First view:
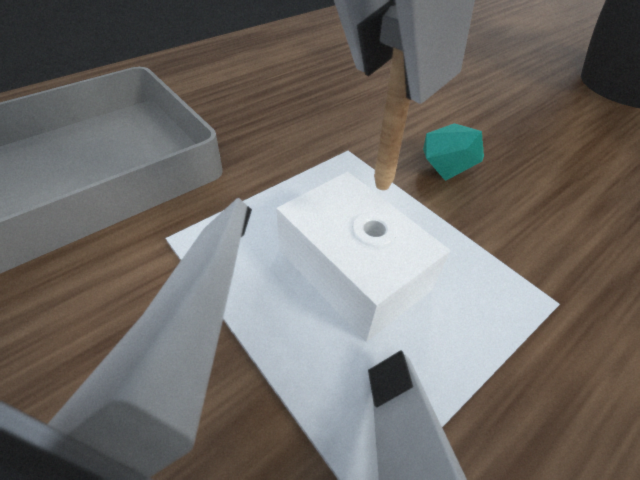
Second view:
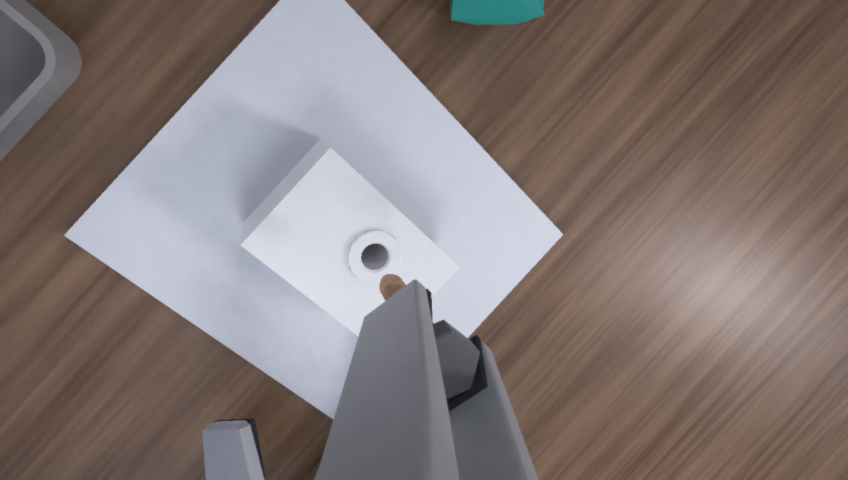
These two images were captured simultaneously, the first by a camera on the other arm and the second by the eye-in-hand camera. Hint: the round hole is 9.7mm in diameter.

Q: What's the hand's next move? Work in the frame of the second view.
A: It's lined up and straight, so guide it straight in.
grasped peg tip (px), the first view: x=382, y=186
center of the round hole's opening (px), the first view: x=374, y=227
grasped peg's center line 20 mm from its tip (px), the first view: x=390, y=140
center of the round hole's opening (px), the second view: x=375, y=257
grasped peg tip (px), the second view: x=388, y=281
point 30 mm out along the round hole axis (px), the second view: x=395, y=287
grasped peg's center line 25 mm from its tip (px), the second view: x=407, y=310
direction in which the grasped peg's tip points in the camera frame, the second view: [-0.25, -0.24, 0.94]
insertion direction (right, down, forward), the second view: [-0.28, -0.26, 0.92]
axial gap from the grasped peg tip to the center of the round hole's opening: 23.6 mm
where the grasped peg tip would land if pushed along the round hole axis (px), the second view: x=373, y=259
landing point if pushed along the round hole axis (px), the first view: x=373, y=228
